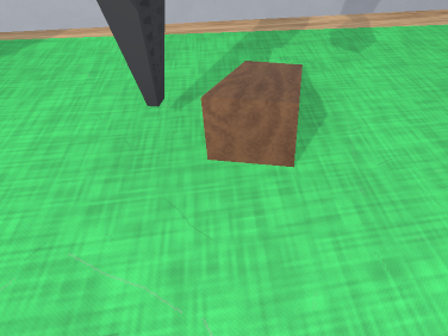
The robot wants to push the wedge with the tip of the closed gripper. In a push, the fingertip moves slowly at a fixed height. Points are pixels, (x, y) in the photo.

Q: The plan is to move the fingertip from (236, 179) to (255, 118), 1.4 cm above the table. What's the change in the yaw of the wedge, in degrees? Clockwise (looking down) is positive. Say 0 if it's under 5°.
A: 0
